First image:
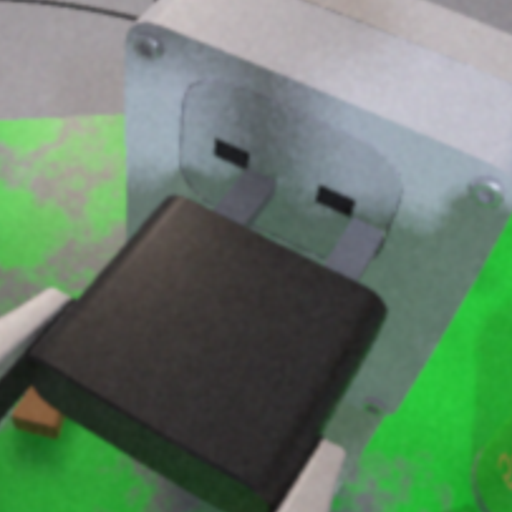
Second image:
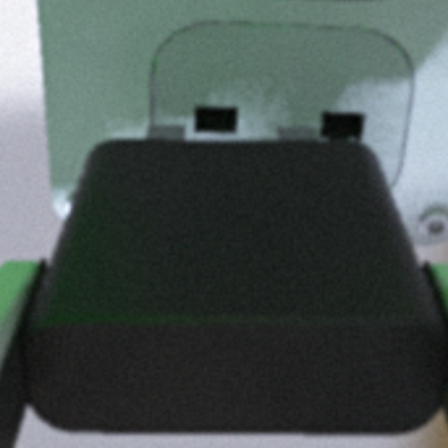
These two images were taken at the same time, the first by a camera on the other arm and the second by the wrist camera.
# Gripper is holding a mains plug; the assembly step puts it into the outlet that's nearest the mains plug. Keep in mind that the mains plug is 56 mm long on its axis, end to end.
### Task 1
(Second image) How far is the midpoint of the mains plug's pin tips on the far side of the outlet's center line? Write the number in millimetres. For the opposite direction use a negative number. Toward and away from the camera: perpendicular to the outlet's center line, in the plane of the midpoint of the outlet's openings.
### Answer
0.6
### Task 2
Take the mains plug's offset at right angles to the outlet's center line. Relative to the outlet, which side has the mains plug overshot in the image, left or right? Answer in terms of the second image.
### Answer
Left
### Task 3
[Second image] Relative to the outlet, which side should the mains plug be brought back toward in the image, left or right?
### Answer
Right
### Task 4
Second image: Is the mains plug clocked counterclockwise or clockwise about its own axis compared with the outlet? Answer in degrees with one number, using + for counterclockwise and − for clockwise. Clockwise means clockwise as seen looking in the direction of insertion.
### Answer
1
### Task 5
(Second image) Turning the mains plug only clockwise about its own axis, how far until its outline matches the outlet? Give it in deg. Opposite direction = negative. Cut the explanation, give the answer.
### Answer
1
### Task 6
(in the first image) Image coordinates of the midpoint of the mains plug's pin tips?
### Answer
(314, 204)
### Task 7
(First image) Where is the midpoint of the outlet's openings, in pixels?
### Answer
(282, 177)
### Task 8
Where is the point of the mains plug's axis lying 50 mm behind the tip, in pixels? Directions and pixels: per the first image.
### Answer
(164, 415)
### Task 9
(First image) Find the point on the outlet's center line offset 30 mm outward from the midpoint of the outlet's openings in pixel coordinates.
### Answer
(205, 291)
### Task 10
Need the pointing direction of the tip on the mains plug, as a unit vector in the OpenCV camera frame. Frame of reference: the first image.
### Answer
[0.54, -0.59, 0.60]
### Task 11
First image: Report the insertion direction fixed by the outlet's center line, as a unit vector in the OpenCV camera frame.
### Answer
[0.50, -0.61, 0.61]
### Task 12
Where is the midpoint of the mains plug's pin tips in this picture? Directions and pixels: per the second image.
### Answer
(231, 134)
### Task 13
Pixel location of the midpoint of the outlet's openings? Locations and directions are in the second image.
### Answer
(279, 122)
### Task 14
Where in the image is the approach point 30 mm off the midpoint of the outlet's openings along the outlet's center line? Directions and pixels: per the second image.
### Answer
(284, 216)
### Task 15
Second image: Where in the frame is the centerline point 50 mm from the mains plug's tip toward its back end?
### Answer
(235, 339)
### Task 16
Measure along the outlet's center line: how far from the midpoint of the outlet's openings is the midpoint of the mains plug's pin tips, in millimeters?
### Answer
3.6 mm
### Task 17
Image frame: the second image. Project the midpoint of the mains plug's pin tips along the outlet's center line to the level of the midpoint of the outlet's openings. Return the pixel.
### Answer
(232, 125)
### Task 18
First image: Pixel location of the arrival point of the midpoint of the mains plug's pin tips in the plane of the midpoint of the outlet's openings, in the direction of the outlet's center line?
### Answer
(322, 191)
